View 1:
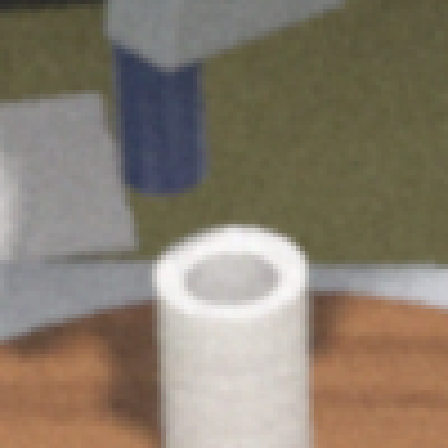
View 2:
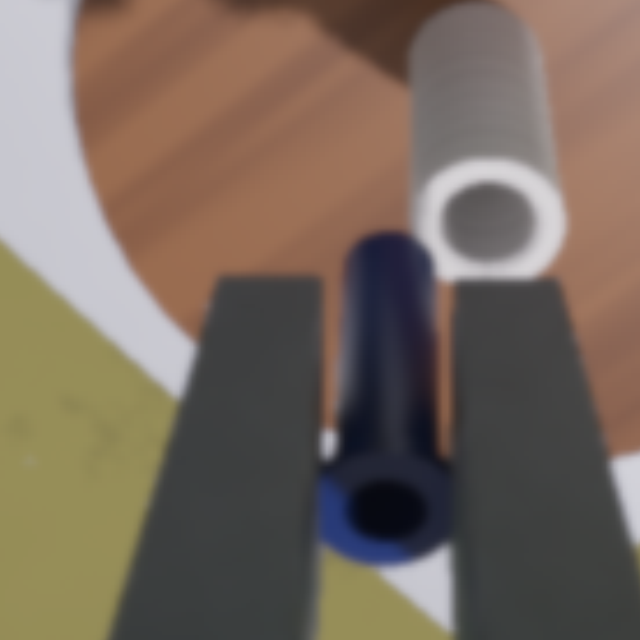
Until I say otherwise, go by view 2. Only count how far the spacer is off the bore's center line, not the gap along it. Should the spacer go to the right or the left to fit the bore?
It should go to the right.
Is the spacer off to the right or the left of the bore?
It's off to the left.
